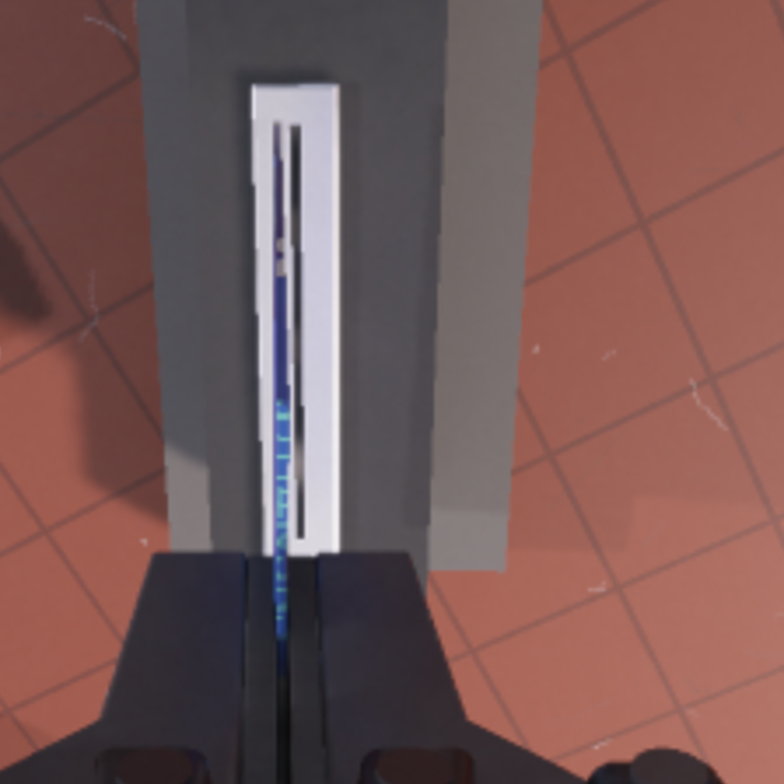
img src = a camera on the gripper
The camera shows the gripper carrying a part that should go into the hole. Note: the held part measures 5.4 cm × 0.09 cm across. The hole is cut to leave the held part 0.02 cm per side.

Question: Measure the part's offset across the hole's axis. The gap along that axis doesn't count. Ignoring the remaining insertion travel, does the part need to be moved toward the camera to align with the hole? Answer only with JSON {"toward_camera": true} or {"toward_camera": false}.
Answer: {"toward_camera": false}
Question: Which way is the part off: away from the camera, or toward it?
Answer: toward
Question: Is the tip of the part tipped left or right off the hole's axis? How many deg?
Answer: Left, 5 degrees
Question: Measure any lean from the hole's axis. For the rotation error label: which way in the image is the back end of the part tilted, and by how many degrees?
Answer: Right, 5°
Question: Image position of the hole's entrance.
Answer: (297, 347)
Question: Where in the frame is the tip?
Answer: (276, 349)
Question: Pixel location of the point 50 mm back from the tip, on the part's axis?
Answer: (279, 529)
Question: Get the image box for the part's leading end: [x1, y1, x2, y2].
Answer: [272, 133, 281, 536]
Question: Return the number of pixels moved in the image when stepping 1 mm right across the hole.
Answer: 7.8
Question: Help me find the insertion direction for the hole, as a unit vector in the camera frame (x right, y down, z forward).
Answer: [0.09, -0.52, 0.85]
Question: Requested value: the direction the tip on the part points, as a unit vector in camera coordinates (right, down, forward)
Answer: [0.00, -0.54, 0.84]
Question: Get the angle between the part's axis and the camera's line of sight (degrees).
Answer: 20 degrees
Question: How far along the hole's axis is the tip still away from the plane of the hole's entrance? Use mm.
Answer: 7.5 mm
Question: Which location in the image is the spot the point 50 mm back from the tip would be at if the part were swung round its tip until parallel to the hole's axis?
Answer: (231, 523)
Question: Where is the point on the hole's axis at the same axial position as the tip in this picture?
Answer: (293, 367)
